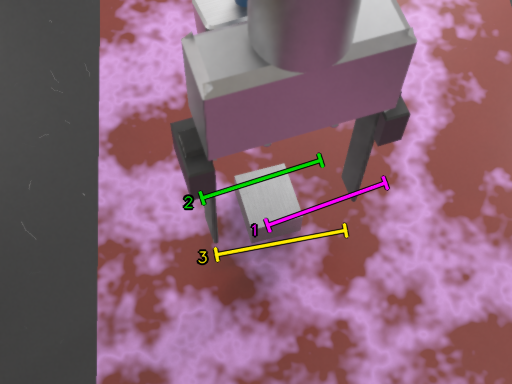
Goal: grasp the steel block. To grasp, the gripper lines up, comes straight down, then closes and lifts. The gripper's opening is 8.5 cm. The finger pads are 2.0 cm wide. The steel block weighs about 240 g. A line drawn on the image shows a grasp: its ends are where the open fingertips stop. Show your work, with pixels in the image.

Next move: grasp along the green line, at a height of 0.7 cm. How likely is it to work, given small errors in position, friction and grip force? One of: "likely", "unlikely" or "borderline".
Open fingertips: (202, 198) and (320, 160)
Way in: clear.
The fingers overlap it by 1.6 cm from their tips.
Width at the pads: 3.4 cm
Once gripped, the pads press on it head-on.
Weight: about 240 g
Center of mass: (267, 203), 1.7 cm horizontally from the middle of where it's gripped
The pads can hold that.
Answer: likely
